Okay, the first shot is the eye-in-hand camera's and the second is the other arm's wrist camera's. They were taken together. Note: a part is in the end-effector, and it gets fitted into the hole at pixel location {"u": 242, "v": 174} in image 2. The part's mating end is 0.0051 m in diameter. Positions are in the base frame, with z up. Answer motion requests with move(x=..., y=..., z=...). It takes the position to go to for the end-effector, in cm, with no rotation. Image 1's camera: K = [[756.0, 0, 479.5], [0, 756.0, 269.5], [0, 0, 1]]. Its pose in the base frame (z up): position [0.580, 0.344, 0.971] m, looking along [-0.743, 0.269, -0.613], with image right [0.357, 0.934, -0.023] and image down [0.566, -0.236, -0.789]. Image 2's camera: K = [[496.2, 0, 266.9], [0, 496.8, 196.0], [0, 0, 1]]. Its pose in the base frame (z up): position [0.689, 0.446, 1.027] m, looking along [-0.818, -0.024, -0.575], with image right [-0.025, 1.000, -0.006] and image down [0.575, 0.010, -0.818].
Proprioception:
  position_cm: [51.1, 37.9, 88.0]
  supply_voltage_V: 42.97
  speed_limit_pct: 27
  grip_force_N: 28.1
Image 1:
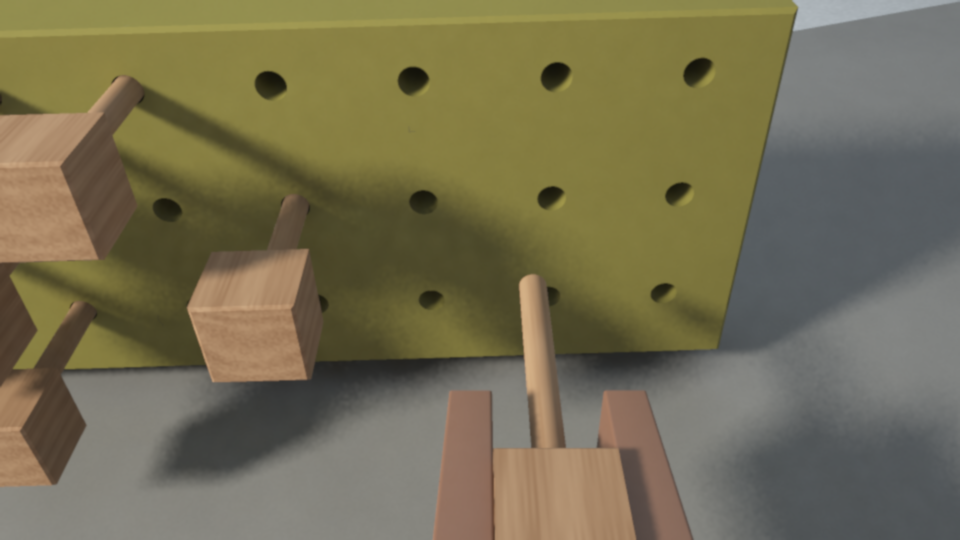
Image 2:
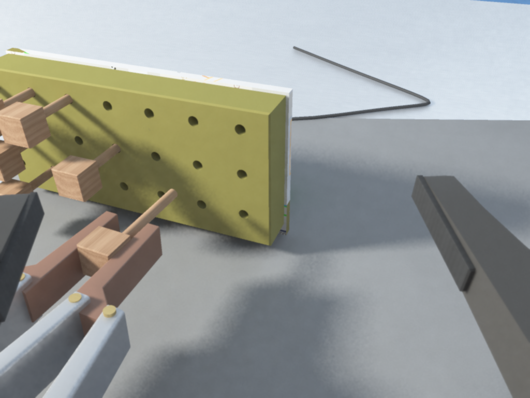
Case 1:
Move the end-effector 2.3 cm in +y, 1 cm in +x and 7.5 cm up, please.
move(x=52.1, y=40.2, z=95.5)

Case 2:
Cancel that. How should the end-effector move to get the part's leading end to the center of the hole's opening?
move(x=50.4, y=41.5, z=88.7)

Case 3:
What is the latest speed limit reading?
27%
